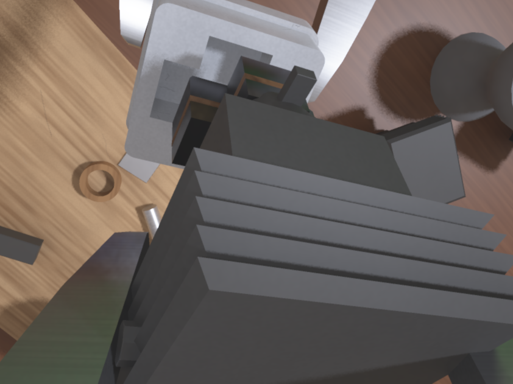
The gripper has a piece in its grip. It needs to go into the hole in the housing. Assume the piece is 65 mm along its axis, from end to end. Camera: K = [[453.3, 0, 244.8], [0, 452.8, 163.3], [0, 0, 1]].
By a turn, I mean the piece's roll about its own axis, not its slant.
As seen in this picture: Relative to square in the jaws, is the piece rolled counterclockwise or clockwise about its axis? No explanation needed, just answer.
Clockwise
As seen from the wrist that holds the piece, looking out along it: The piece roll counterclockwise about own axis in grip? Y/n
No
